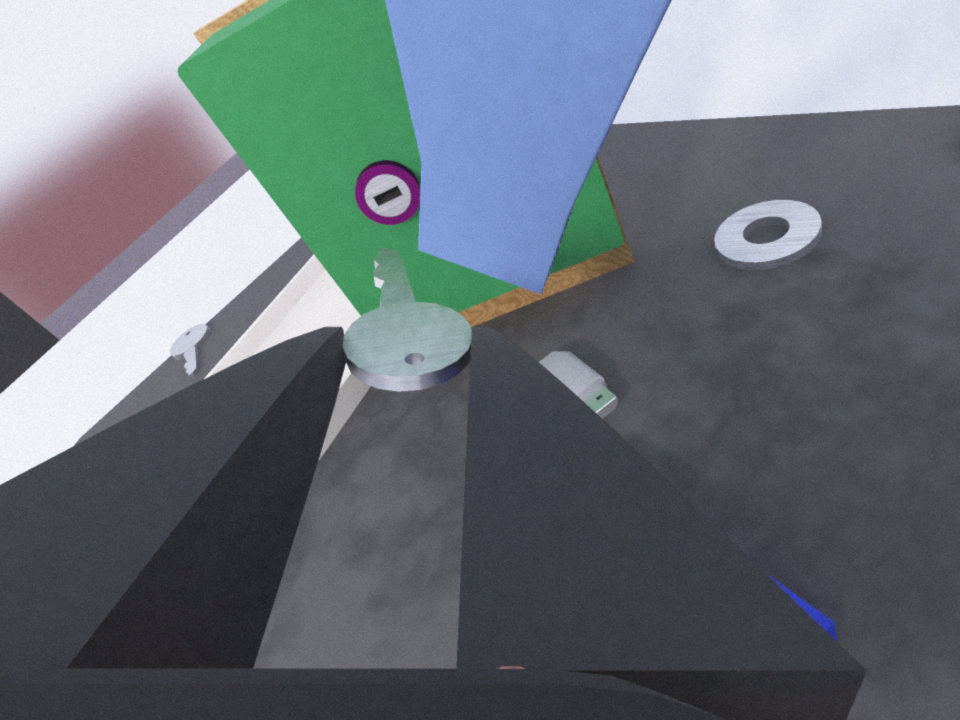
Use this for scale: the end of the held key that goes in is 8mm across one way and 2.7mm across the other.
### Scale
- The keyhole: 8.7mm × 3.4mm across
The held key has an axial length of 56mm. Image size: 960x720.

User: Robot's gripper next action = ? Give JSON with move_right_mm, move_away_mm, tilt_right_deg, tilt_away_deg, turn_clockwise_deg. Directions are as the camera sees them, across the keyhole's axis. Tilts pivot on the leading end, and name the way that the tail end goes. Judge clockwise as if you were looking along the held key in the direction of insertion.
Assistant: {"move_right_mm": -0.5, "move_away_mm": 0.4, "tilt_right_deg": -10, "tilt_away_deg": 6, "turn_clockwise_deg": -25}
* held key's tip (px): (382, 252)
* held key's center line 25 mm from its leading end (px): (396, 300)
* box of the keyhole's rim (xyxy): [372, 185, 402, 206]
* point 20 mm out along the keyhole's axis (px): (383, 228)
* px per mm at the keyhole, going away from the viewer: 3.0
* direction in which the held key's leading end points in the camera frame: [-0.25, -0.59, 0.77]
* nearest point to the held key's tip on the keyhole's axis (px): (380, 253)
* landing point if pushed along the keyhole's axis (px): (389, 195)
